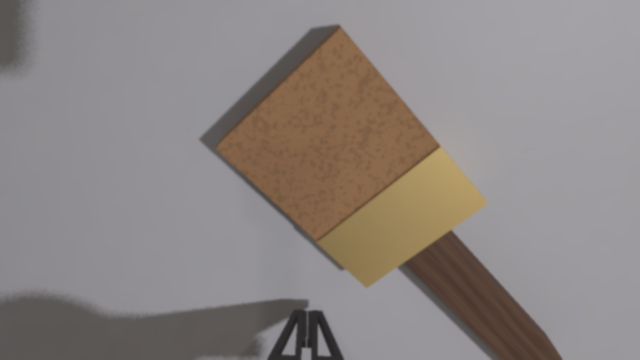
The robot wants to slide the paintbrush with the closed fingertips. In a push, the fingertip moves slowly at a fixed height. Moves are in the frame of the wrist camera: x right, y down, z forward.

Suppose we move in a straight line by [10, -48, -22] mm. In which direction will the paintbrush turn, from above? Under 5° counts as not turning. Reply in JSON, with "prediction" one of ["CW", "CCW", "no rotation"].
{"prediction": "CW"}

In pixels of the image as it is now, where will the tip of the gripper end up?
[335, 191]

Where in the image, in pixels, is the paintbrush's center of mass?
[405, 222]

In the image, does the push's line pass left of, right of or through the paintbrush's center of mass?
Left of it
